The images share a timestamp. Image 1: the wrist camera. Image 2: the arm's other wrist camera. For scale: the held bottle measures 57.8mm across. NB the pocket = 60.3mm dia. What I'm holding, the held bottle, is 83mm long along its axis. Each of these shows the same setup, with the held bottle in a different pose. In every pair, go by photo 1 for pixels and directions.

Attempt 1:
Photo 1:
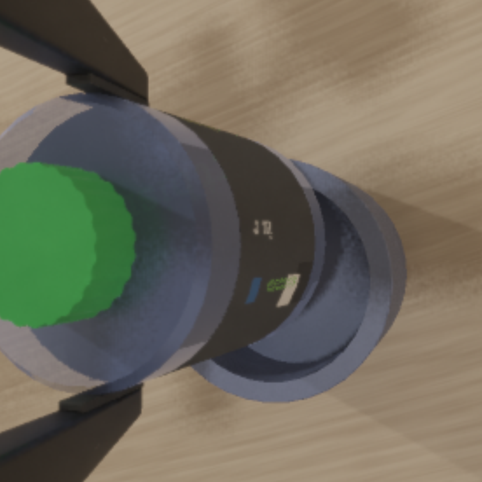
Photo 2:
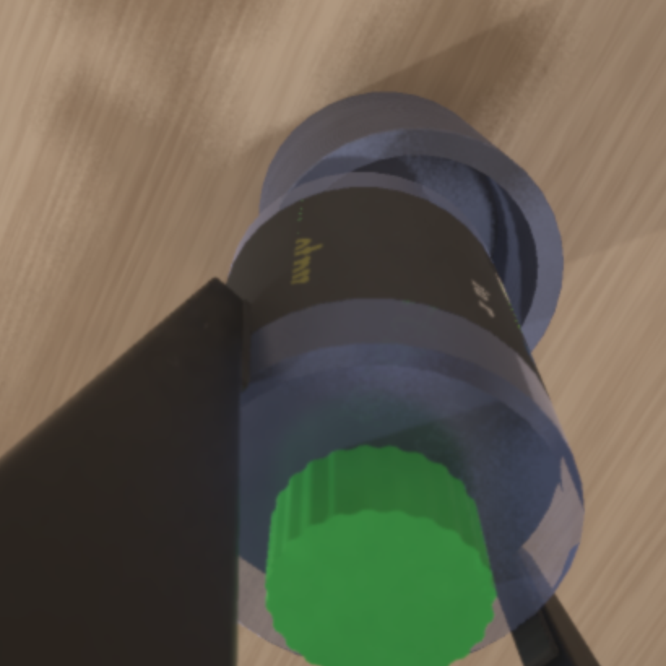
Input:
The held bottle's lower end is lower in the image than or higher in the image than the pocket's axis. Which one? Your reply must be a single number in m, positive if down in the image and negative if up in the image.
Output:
-0.0122

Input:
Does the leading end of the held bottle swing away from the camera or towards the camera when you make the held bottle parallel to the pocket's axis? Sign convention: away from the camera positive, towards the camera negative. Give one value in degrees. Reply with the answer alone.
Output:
7

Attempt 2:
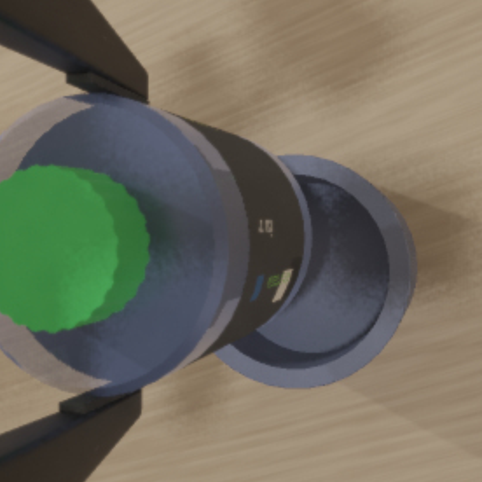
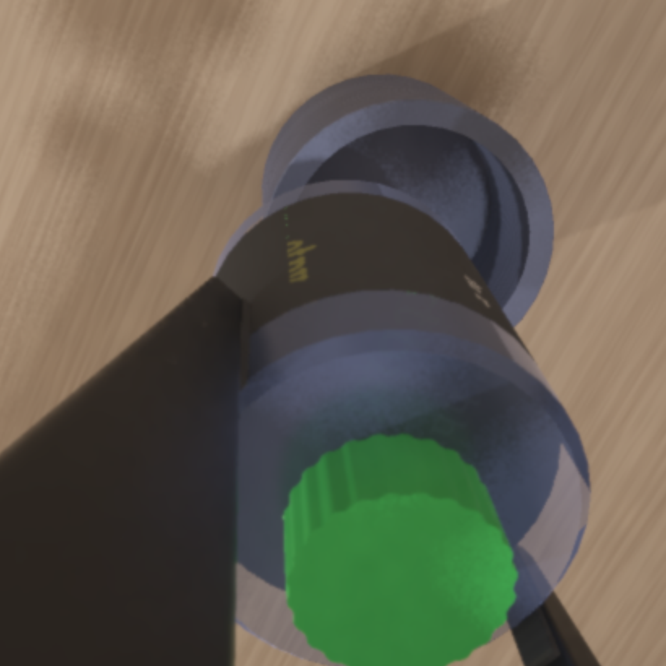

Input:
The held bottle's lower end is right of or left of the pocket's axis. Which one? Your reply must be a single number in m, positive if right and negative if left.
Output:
-0.0169

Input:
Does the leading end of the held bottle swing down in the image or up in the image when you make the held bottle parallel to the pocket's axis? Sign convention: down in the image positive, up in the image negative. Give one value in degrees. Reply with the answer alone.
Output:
2
